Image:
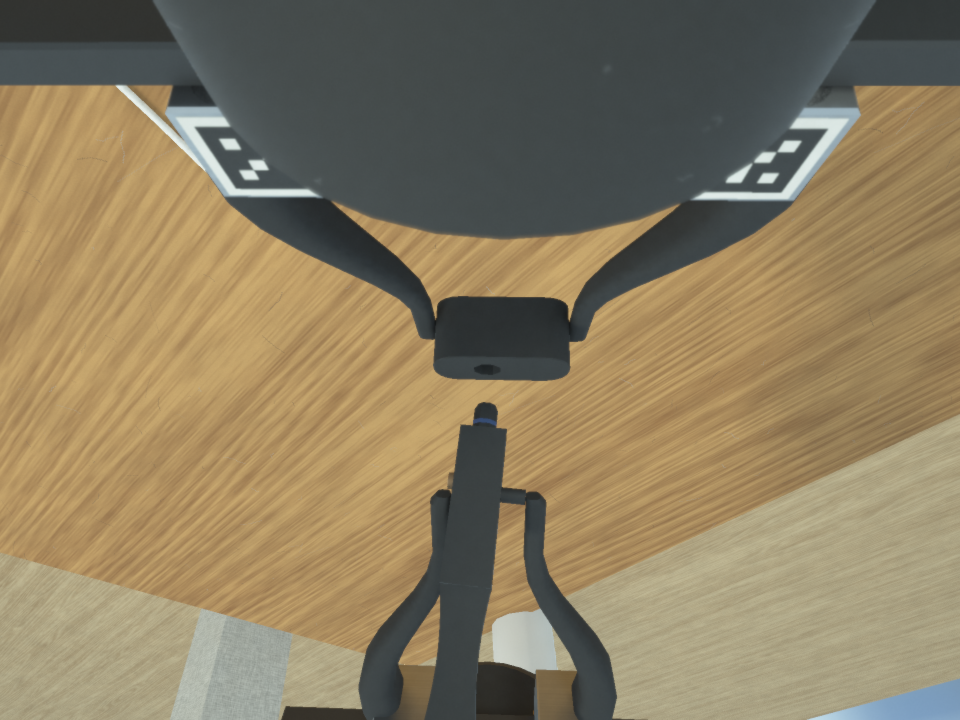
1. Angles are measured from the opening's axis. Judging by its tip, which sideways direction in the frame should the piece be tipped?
Left

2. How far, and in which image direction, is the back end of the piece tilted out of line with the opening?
5° to the left

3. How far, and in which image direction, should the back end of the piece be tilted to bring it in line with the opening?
5° to the right

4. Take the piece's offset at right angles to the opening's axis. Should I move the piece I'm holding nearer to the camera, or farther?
I should move it nearer.

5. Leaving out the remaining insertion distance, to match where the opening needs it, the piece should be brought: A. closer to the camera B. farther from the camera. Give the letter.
A

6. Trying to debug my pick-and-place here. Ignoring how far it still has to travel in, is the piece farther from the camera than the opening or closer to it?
Farther

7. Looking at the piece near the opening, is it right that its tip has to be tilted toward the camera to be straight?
Yes

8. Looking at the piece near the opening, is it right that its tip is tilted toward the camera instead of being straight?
No

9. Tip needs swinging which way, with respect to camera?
Toward the camera.
